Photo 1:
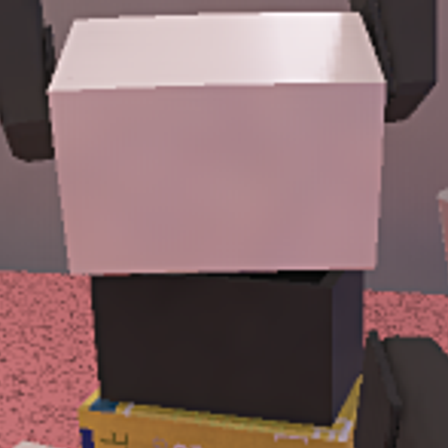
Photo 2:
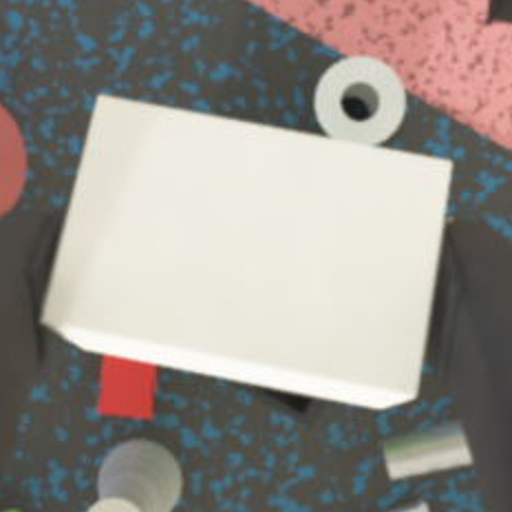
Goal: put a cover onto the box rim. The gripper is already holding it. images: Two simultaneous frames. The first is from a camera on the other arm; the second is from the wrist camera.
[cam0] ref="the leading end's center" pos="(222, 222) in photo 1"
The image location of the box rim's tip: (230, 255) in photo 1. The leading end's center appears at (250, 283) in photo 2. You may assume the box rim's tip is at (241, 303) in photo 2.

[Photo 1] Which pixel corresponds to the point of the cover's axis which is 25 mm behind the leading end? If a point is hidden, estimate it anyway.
(216, 57)
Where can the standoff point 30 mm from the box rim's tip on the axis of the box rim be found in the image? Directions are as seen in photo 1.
(221, 50)
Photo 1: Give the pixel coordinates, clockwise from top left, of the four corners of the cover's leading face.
(91, 183), (354, 177), (375, 270), (70, 276)
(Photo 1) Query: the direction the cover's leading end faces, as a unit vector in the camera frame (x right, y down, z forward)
[0.05, 0.80, 0.60]
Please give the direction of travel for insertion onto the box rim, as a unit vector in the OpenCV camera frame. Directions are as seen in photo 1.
[0.05, 0.92, 0.38]
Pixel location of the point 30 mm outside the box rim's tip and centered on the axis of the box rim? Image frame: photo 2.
(229, 330)
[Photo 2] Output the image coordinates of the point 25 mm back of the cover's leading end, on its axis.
(251, 243)
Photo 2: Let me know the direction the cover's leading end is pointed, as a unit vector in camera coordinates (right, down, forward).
[0.00, 0.23, 0.97]
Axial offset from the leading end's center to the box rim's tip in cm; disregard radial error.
0.6 cm
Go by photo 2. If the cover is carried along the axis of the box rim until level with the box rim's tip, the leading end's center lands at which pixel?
(252, 280)
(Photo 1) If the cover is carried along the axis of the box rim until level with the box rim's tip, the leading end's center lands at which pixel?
(224, 263)
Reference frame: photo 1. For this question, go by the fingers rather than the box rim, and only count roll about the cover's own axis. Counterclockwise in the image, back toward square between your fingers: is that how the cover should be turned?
Yes
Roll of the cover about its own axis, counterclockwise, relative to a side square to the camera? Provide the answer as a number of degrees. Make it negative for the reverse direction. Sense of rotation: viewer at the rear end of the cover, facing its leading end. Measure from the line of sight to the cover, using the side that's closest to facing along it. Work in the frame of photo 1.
-1
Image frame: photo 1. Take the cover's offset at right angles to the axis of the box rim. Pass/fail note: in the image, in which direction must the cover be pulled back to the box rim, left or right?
Right
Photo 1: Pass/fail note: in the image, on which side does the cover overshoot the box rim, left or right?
Left
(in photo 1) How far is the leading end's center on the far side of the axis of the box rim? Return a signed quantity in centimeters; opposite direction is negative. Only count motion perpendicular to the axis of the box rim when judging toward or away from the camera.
-0.4
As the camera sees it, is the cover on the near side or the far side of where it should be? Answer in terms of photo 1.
the near side
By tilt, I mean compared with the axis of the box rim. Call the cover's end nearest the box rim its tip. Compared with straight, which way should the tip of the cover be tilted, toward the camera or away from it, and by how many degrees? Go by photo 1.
Toward the camera, 15°
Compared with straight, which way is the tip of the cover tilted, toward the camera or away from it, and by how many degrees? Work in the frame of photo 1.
Away from the camera, 15°
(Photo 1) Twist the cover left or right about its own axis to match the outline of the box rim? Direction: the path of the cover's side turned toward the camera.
left
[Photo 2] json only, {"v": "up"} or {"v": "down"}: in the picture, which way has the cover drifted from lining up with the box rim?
{"v": "up"}
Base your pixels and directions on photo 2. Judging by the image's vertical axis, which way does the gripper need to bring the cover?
Down
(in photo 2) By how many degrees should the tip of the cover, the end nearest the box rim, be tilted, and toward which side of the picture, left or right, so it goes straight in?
2° to the right
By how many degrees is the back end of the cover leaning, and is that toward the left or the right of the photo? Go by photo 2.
2°, toward the right.
